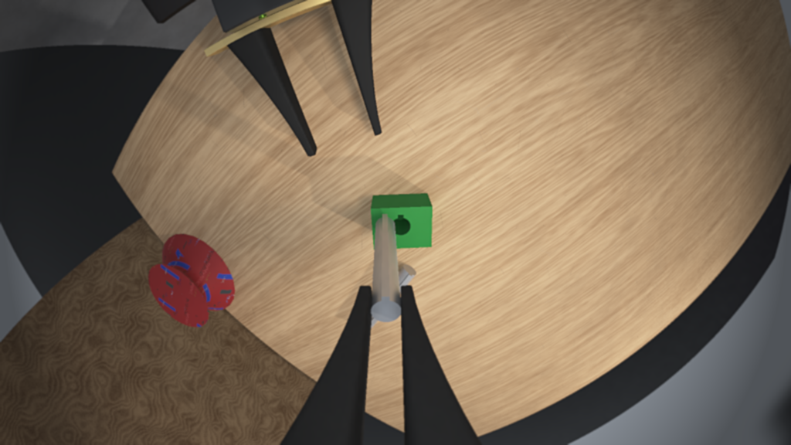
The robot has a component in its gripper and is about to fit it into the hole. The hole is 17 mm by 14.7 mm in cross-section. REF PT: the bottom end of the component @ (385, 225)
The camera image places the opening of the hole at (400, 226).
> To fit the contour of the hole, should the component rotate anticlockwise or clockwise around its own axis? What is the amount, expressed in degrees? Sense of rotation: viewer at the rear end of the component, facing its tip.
Anticlockwise, 1°
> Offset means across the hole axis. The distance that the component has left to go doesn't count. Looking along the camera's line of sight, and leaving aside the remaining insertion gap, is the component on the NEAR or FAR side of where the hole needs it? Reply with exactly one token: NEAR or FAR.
NEAR
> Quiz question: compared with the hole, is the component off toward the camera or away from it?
Toward it
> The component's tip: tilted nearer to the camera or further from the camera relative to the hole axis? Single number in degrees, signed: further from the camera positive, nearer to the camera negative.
-1
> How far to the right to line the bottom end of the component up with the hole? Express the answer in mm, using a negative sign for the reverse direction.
12
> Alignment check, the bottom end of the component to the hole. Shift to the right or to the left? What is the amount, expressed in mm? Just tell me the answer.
Right, 12 mm
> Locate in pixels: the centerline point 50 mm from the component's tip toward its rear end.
(385, 263)
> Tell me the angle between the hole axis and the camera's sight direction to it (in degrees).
26°
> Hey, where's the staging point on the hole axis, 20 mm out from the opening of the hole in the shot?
(401, 239)
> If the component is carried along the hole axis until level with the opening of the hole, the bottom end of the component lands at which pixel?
(385, 224)
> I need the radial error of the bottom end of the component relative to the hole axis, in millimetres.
12 mm
